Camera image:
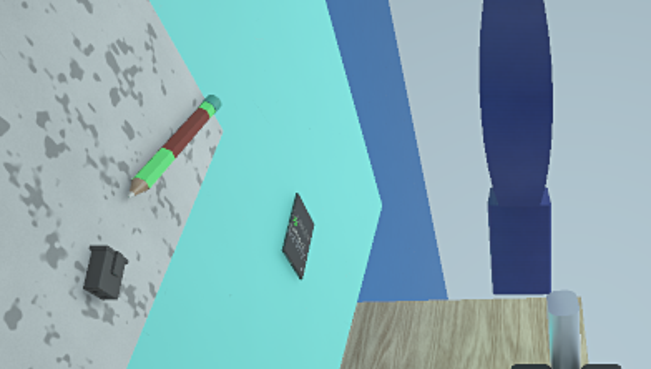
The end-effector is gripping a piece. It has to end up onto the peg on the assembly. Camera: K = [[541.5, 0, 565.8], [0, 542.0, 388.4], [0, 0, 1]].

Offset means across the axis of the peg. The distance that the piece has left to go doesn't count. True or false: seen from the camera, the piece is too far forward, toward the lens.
False

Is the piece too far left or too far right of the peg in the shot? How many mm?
Left, 8.1 mm

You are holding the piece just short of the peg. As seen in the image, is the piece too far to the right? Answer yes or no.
No

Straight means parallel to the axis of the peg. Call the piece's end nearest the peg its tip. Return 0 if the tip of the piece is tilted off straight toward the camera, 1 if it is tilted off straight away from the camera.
0

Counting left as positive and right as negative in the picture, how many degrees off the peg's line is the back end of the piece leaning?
-3°

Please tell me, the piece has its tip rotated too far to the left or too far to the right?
Too far to the left.

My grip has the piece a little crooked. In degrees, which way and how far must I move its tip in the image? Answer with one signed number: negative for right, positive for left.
-3°
